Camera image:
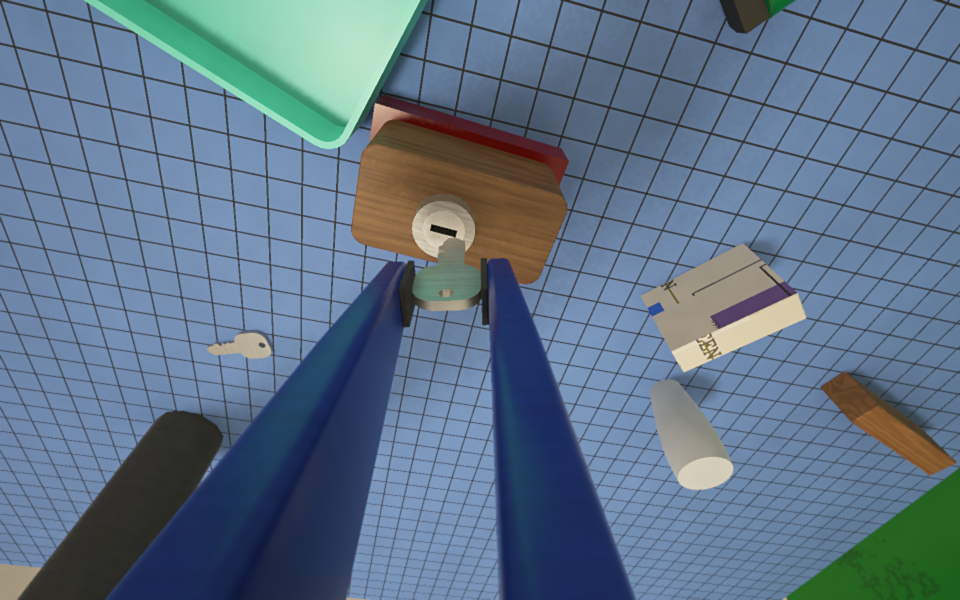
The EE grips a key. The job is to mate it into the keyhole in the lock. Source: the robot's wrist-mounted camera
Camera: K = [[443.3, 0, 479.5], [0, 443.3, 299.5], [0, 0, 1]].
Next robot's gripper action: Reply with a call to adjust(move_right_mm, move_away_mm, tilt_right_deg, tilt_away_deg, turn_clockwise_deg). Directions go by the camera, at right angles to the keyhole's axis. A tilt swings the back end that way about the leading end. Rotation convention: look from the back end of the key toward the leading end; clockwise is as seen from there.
adjust(-3.3, 0.6, 0, -1, 18)
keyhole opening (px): (443, 230)
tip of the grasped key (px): (452, 240)
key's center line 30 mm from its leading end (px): (447, 291)
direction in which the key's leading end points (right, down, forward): [-0.01, -0.57, 0.82]
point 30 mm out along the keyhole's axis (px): (436, 275)
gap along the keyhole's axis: 8 mm
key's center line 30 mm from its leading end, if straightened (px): (447, 290)
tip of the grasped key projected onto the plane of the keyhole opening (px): (453, 230)
